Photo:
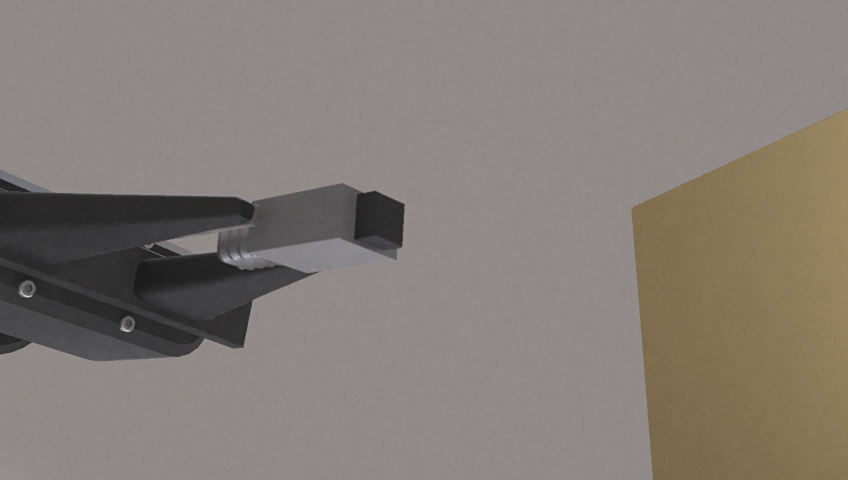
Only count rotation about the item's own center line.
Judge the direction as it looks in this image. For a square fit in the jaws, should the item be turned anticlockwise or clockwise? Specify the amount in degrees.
Clockwise, 6 degrees
